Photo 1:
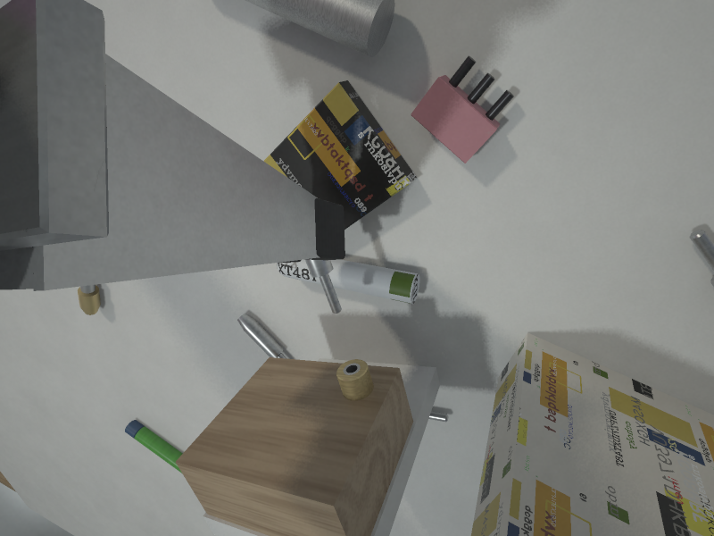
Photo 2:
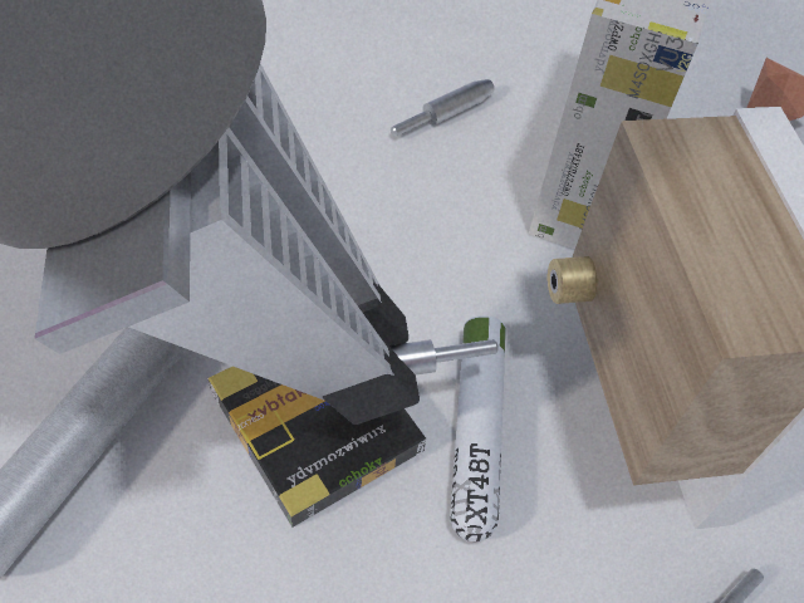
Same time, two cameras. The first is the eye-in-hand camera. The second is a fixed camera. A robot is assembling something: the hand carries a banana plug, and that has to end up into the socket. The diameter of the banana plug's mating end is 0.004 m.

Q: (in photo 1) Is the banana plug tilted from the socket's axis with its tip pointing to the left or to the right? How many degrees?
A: Right, 3°

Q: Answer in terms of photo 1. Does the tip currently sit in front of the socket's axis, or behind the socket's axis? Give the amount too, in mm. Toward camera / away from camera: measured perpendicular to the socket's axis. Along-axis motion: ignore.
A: Behind, 17.8 mm

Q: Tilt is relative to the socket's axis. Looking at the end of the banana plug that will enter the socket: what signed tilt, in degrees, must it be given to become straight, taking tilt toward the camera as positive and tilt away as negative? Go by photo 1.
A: -3°
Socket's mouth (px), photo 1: (351, 369)
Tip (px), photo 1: (337, 311)
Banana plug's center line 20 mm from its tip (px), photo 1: (320, 267)
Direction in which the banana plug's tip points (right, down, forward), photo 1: [0.30, 0.89, 0.35]
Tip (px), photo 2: (496, 346)
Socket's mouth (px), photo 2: (554, 281)
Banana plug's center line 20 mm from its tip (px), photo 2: (425, 356)
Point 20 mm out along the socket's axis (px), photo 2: (480, 286)
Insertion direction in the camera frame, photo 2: [0.99, -0.07, 0.13]
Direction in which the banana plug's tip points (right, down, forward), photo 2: [0.98, -0.13, 0.17]
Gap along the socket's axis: 15.2 mm
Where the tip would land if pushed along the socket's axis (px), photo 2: (550, 341)
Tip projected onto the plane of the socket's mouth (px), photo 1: (347, 342)

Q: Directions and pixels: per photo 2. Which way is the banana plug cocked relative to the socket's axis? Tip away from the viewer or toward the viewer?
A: Away

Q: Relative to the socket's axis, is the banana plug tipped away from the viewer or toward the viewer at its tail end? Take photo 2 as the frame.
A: Toward
